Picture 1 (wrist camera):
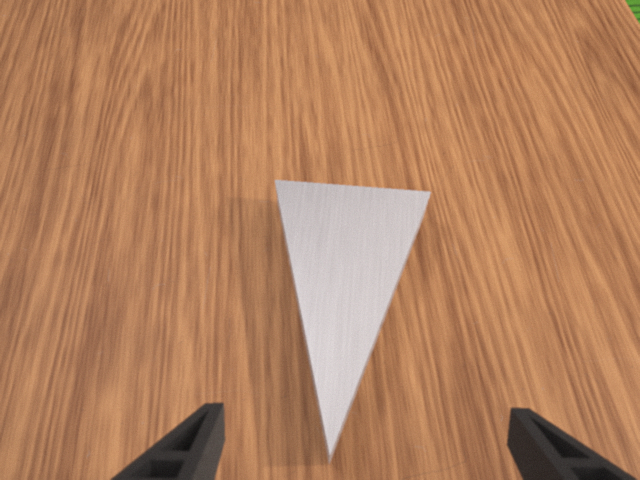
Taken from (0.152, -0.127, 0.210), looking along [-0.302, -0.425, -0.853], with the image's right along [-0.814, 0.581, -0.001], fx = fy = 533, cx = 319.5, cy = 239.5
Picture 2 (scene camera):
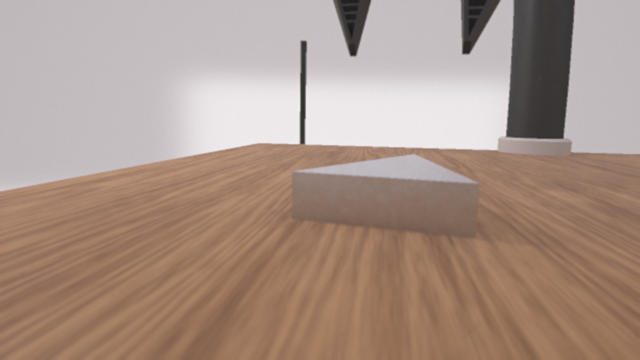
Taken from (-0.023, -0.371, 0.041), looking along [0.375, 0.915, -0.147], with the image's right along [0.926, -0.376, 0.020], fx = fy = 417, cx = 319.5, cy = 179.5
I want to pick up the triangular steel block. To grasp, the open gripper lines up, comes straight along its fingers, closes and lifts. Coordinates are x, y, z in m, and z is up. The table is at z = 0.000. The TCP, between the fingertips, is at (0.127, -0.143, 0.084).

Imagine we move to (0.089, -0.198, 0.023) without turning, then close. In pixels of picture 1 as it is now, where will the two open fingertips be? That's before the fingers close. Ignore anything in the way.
(263, 284) and (428, 286)

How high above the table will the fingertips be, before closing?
0.023 m

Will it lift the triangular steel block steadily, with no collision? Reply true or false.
false
